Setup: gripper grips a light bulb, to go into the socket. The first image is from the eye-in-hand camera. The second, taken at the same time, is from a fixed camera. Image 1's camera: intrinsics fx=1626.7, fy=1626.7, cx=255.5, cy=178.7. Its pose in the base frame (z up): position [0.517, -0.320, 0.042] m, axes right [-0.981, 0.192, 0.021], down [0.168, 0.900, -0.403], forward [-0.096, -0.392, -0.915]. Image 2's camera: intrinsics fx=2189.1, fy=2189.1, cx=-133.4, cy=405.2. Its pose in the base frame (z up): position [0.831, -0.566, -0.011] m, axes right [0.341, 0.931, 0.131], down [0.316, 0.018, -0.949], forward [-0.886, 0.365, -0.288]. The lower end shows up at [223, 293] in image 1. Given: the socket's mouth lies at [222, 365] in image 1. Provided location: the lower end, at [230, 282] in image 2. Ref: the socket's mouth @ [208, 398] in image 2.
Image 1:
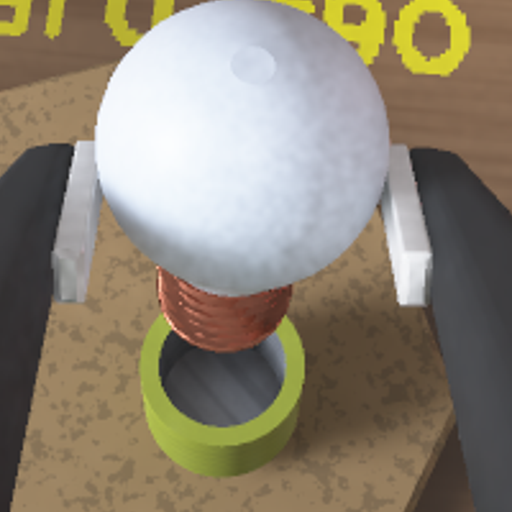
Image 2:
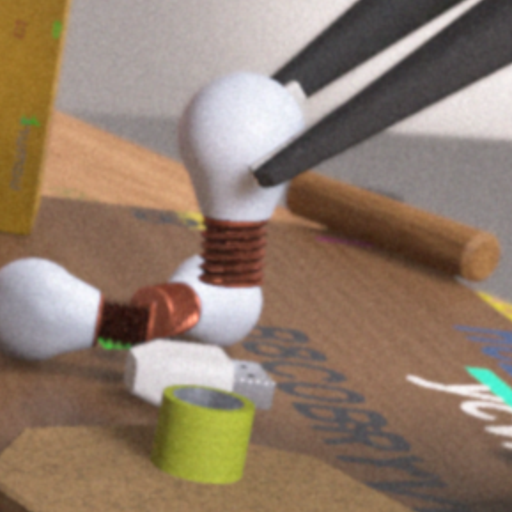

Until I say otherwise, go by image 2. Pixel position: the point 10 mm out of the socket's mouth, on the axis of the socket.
[218, 344]
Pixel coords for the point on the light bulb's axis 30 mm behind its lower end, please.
[242, 110]
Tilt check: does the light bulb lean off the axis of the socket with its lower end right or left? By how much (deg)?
Right, 6°
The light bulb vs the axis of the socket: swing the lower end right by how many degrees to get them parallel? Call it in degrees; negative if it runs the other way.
-6
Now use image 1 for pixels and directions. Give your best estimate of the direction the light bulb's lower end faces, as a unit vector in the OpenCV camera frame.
[-0.07, 0.49, 0.87]
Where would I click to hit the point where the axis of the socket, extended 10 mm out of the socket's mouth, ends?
[222, 333]
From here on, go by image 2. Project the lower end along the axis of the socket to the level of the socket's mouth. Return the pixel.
[208, 398]
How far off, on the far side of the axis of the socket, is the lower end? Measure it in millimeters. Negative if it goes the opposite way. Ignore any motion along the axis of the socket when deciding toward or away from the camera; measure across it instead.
+0.1
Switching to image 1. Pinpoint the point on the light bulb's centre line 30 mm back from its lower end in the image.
[246, 113]
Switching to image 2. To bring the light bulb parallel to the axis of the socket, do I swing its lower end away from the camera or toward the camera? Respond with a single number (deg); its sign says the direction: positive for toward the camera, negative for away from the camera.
-1
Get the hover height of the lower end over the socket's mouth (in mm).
21.3 mm
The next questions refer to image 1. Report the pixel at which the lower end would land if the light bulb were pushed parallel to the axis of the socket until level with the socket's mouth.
[222, 365]
